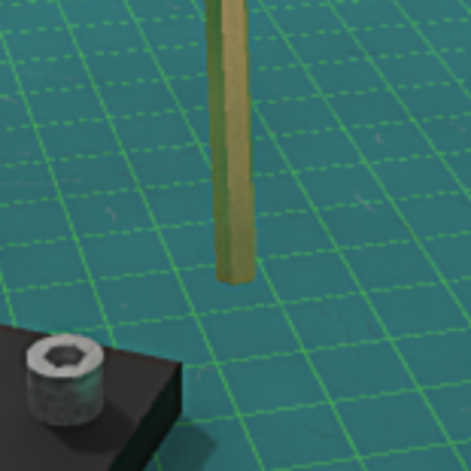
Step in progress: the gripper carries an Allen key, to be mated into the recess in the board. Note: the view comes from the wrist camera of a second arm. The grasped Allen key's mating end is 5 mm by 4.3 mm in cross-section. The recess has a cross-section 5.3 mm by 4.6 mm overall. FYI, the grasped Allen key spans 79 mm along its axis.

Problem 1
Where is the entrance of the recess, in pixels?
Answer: (64, 355)

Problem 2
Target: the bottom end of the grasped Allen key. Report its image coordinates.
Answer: (236, 278)

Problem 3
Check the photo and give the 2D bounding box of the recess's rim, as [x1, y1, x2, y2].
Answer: [43, 344, 85, 367]

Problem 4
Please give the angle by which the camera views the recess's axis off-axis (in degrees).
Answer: 56°

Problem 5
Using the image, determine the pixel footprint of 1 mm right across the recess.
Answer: 8.5

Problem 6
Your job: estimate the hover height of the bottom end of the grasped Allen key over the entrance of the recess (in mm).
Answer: 12 mm

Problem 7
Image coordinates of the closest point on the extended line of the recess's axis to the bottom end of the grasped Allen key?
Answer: (61, 267)

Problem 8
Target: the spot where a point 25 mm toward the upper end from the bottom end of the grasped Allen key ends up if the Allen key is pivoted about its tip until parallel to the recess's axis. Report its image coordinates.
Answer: (239, 82)

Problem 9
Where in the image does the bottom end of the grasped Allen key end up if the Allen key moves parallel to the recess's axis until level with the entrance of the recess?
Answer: (235, 367)

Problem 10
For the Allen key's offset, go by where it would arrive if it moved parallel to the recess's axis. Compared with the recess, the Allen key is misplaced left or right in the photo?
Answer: Right

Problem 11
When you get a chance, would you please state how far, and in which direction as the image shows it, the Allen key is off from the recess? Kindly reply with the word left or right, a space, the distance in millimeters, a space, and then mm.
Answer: right 20 mm

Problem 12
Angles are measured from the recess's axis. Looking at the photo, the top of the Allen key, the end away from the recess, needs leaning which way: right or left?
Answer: right

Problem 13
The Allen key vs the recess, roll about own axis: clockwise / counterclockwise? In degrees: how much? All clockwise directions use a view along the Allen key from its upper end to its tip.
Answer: Unclear from this view: probably between 18° clockwise and 13° counterclockwise. A closer look or another angle would help.

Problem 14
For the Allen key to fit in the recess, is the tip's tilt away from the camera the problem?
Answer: No

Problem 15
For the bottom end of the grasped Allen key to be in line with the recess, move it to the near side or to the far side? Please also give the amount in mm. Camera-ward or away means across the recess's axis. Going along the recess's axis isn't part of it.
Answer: far side, 3 mm

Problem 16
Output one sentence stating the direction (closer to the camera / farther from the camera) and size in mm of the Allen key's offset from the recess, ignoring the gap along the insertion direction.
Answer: The Allen key is 3 mm closer to the camera.

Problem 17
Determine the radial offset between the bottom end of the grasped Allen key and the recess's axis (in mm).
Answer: 20 mm
